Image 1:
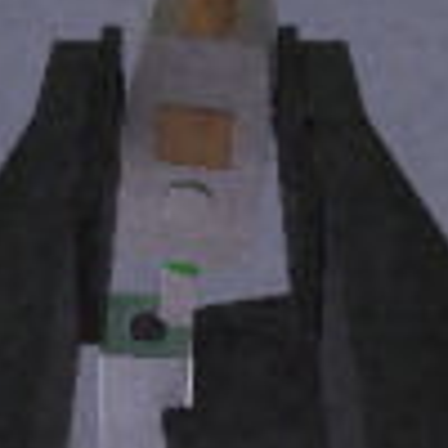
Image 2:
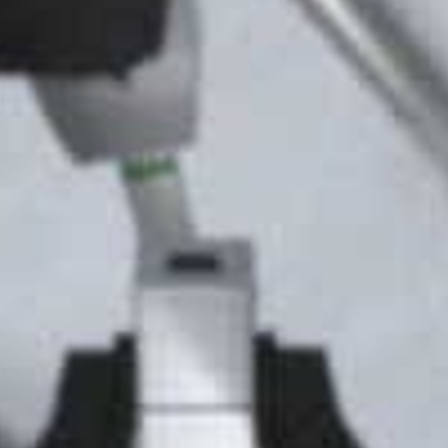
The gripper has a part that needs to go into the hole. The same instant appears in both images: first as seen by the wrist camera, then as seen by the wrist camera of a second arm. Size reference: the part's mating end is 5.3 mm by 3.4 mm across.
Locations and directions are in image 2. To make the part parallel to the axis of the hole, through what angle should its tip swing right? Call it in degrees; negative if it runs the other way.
-12
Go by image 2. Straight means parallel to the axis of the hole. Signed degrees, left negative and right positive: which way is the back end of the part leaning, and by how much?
-12°
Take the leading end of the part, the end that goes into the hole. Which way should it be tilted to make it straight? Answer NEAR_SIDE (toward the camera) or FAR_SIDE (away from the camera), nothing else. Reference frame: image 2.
NEAR_SIDE
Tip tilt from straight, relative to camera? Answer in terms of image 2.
4° away from the camera.
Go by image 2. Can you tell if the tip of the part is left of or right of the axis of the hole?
left
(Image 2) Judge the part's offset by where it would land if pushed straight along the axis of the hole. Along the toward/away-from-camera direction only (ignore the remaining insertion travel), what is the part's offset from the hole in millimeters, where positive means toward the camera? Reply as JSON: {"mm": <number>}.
{"mm": 3.2}
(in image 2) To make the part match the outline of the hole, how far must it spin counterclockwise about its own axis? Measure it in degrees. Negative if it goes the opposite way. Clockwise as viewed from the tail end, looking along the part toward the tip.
3
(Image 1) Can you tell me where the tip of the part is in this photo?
[177, 308]
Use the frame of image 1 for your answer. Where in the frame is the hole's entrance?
[147, 325]
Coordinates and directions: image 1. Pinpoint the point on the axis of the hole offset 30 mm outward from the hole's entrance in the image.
[150, 78]
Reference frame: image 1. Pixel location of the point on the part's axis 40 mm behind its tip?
[210, 7]
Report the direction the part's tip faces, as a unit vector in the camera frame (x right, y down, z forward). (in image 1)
[-0.06, 0.76, 0.64]
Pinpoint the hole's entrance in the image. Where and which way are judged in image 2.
[194, 262]
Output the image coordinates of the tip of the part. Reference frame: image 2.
[171, 242]
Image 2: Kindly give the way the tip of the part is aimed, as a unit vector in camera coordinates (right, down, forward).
[0.22, 0.77, 0.59]
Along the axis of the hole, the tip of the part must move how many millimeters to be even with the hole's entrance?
3.8 mm
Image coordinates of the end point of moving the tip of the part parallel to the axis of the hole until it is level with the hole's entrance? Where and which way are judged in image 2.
[171, 279]
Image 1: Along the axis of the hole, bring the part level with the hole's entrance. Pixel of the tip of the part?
[176, 338]
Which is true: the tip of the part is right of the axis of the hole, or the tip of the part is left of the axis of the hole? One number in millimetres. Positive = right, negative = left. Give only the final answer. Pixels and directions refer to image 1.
3.1
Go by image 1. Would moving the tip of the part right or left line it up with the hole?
left
